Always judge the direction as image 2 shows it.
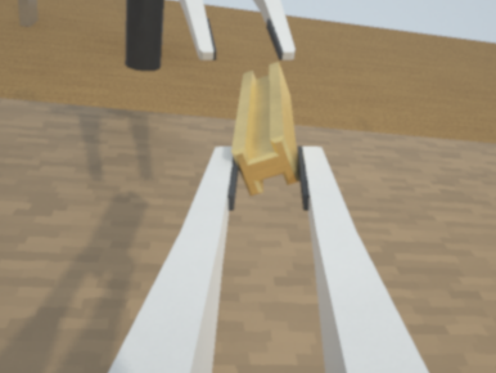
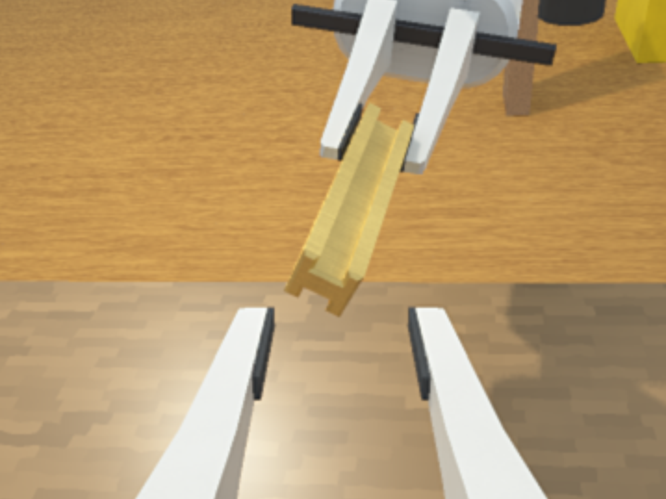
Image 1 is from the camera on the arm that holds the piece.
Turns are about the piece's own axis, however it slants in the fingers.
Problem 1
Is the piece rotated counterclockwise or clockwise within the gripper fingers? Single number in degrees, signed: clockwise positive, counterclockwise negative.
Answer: 19
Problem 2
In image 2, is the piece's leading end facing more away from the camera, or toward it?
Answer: Toward
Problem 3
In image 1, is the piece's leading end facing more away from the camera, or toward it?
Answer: Away
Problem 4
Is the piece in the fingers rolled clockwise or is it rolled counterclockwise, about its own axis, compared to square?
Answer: Clockwise
